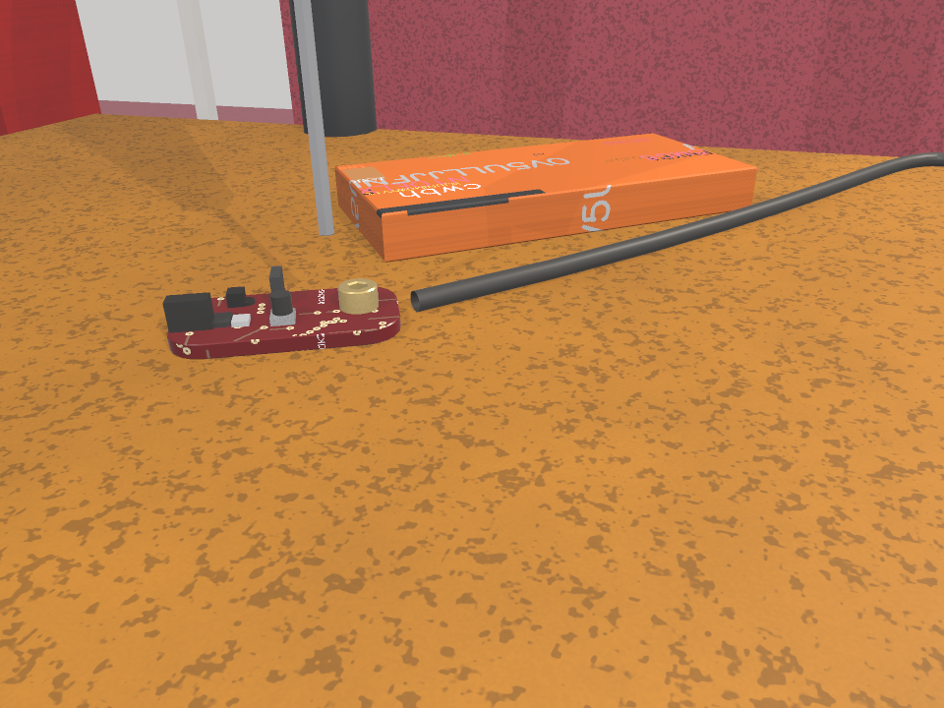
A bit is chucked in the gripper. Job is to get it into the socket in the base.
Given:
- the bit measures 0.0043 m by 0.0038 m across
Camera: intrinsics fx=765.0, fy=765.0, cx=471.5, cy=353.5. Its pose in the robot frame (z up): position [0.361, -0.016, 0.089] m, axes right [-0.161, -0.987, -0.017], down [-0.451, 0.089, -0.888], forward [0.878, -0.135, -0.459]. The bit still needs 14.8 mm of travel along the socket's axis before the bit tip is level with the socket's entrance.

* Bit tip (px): (326, 234)
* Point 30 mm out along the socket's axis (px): (347, 175)
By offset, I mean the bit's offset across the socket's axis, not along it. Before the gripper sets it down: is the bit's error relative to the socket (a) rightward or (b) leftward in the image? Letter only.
b
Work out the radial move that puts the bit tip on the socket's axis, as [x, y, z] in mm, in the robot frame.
[-0.1, -6.6, 0.0]
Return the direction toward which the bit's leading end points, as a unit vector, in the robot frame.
[-0.05, 0.00, -1.00]
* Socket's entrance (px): (357, 285)
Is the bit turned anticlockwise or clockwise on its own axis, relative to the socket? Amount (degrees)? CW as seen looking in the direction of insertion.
Can't tell exactly from this view: probably between 22° clockwise and 6° anticlockwise. A closer look or another angle would help.
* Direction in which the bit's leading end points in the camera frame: [0.02, 0.91, 0.42]
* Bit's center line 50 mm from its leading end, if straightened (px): (304, 26)
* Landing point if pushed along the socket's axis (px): (332, 287)
